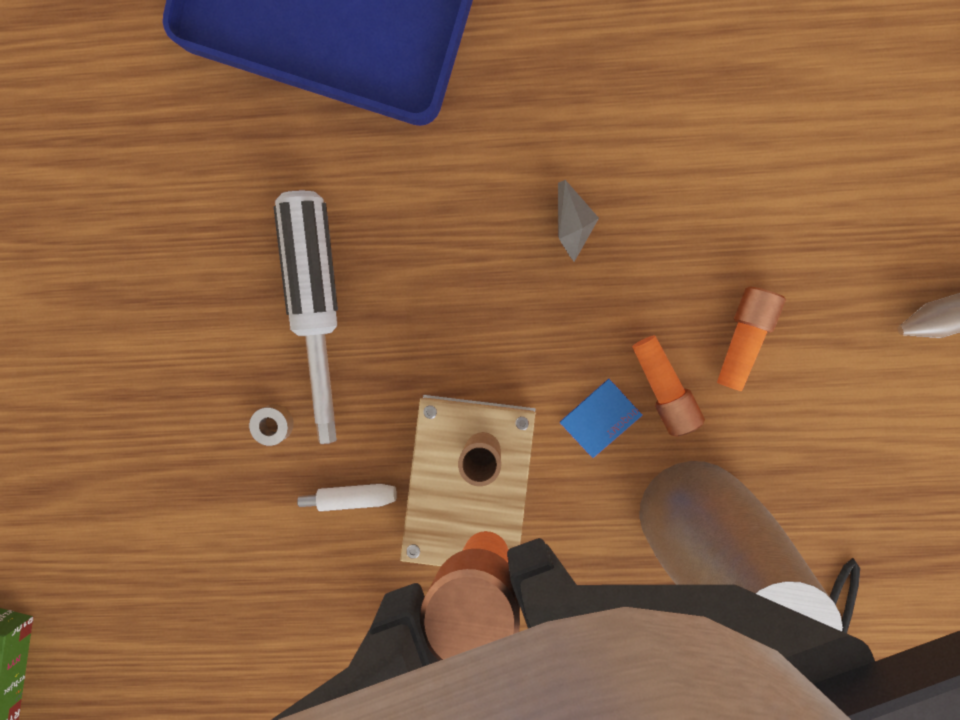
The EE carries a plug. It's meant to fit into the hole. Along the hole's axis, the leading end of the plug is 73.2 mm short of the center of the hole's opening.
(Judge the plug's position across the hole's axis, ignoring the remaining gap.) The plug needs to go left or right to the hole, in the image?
Left

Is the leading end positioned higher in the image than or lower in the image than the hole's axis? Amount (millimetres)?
12.5 mm lower

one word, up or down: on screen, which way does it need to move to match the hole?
up

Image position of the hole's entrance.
(479, 464)

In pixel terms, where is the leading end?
(486, 554)

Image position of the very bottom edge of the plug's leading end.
(486, 577)

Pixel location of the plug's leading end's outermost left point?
(463, 553)

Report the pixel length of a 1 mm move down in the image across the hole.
2.7

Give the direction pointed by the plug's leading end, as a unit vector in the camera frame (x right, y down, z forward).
[0.08, 0.06, 1.00]

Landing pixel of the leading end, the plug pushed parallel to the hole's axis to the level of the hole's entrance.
(490, 498)
